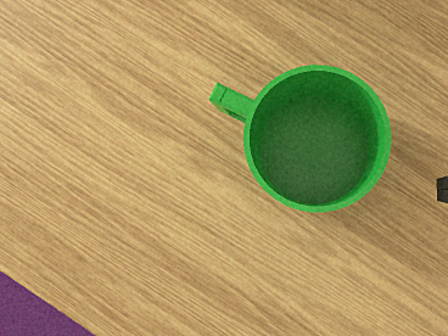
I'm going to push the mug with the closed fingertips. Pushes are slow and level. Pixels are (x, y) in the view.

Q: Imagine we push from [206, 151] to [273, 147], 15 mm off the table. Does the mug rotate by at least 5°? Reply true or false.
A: false
